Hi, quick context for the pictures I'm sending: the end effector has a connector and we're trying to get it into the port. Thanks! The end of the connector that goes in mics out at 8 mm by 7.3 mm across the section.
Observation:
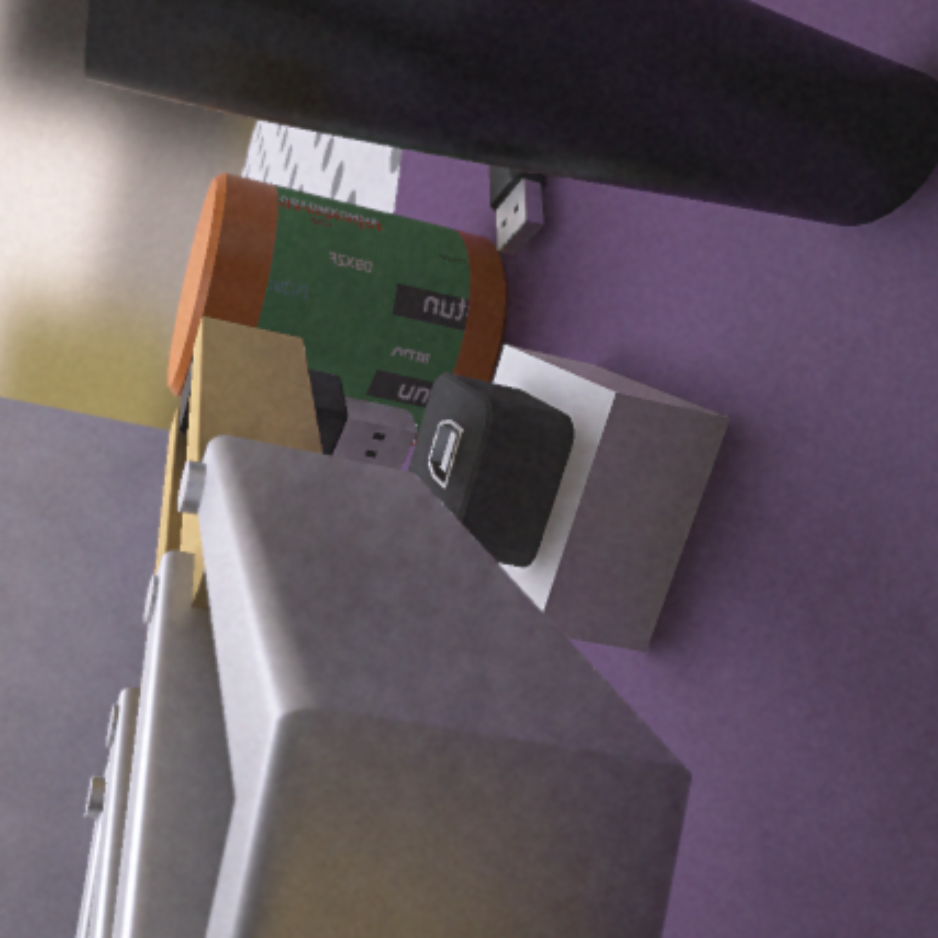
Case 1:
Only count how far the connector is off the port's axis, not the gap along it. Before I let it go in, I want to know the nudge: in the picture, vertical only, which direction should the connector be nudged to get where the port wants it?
Down
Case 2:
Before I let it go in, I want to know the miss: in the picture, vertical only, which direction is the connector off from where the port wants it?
Up
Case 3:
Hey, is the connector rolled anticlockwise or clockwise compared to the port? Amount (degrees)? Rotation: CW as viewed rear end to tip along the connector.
23° clockwise
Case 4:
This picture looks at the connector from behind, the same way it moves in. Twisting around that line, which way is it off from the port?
Clockwise.
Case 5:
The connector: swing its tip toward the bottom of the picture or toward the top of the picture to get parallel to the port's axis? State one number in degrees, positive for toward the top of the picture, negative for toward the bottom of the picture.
0
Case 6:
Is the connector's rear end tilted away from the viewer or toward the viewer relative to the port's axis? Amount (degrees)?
0°
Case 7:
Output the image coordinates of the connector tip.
[405, 437]
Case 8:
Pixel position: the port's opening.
[443, 450]
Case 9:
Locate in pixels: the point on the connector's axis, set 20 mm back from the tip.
[284, 412]
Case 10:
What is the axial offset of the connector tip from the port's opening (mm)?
7
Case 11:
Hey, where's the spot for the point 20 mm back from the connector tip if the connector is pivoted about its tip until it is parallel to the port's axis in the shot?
[284, 412]
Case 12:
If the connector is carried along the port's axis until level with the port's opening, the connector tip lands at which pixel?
[447, 446]
